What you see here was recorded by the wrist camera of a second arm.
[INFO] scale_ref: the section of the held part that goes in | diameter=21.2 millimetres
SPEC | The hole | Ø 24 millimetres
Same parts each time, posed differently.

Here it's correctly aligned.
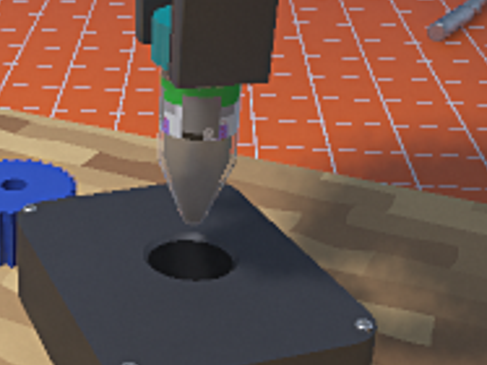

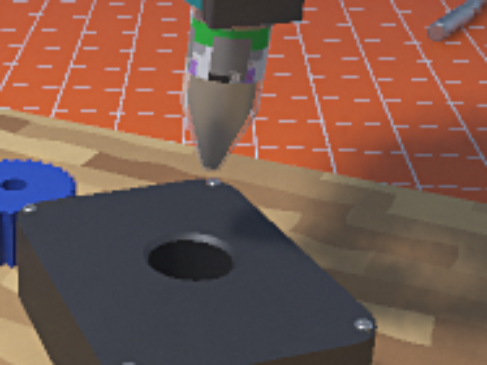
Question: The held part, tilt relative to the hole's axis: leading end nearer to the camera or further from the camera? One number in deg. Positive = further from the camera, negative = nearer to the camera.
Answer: -2
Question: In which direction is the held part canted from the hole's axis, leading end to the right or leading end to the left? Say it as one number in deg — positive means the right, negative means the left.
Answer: -4
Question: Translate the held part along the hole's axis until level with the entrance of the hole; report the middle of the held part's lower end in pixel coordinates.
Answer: (205, 241)

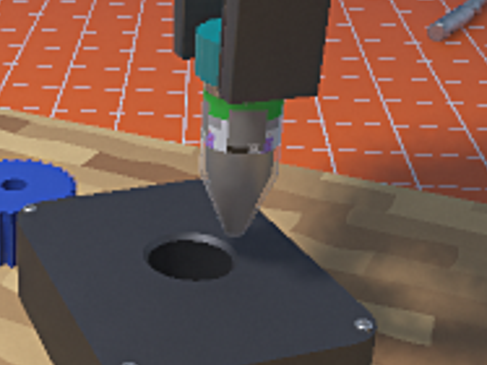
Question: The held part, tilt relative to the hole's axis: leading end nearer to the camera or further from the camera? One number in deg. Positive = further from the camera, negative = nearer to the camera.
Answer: 0
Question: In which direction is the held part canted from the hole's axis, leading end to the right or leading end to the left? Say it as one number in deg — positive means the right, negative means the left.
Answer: 0
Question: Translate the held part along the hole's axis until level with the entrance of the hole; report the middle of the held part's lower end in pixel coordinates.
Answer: (232, 254)

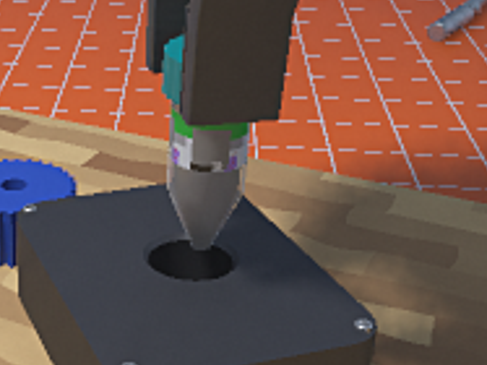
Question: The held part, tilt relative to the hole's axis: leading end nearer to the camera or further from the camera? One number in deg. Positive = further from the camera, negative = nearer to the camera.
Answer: 2
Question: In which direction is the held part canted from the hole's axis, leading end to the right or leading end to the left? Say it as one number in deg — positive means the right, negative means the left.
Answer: -1
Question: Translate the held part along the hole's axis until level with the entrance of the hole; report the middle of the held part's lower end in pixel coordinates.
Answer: (199, 254)

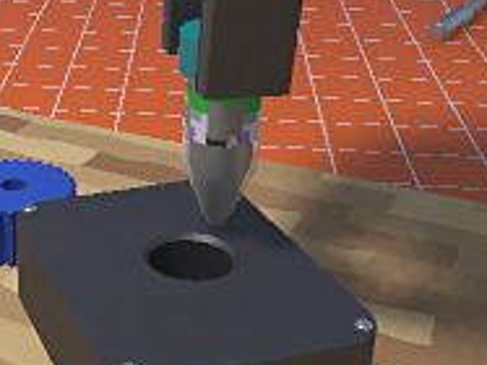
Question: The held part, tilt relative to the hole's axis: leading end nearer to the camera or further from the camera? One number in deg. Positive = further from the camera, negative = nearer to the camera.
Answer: 0
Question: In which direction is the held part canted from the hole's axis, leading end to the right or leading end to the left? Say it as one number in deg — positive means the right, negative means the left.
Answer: 0
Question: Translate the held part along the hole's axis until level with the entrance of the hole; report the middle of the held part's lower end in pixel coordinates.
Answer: (214, 229)

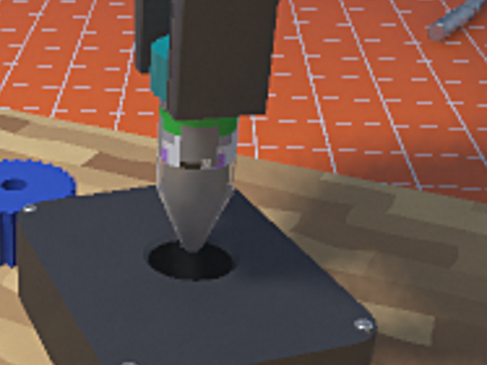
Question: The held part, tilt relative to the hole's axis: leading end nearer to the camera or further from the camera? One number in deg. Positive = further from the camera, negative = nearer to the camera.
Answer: 0
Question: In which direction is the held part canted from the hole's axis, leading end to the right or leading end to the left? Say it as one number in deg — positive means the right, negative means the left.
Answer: 0
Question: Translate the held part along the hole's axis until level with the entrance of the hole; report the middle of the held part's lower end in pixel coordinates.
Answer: (190, 256)

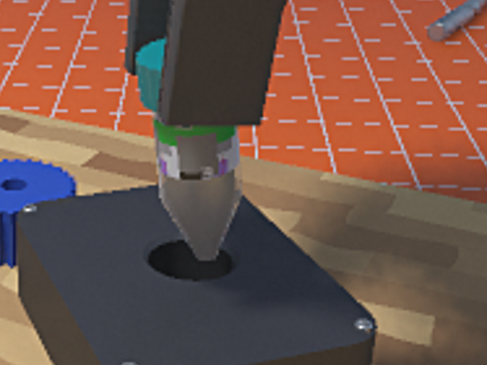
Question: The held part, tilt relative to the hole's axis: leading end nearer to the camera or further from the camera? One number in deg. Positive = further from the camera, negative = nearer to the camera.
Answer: 2
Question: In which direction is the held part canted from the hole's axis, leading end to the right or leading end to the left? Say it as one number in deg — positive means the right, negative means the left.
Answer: 7
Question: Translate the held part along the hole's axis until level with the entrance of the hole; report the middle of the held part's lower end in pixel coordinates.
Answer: (204, 277)

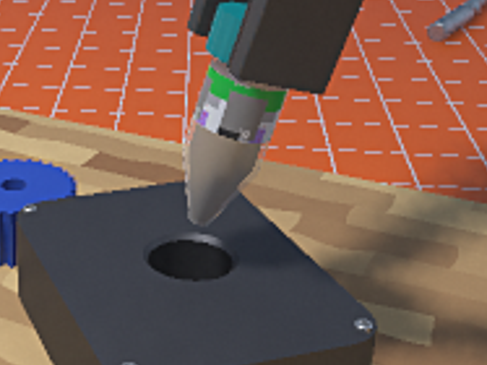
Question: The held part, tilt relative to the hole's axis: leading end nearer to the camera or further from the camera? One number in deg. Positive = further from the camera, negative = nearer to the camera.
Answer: -5
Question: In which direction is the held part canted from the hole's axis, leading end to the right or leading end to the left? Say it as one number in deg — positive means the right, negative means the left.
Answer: -14
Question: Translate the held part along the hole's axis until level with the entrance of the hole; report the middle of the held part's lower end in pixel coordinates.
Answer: (196, 261)
